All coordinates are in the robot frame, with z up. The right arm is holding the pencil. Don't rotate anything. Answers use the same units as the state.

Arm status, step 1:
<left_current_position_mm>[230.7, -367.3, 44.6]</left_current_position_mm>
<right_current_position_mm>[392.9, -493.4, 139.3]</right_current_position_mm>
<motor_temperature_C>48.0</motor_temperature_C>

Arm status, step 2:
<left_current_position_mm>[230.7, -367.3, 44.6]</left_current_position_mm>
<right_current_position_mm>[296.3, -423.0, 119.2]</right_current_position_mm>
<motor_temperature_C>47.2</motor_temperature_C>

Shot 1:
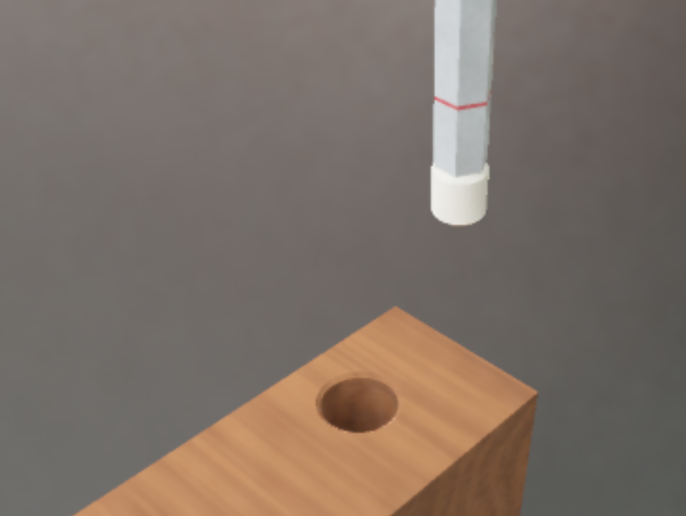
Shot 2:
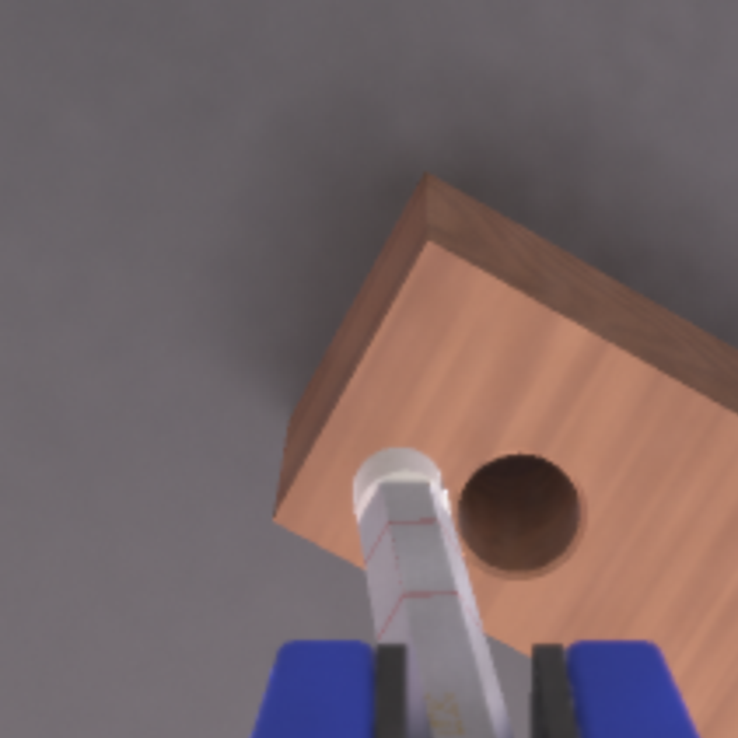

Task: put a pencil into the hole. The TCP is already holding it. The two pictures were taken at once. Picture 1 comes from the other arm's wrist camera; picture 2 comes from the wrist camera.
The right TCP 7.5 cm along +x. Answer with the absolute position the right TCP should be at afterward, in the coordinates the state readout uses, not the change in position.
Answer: [371.3, -423.0, 119.2]
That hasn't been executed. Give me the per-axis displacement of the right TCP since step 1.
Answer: [-96.6, 70.4, -20.1]
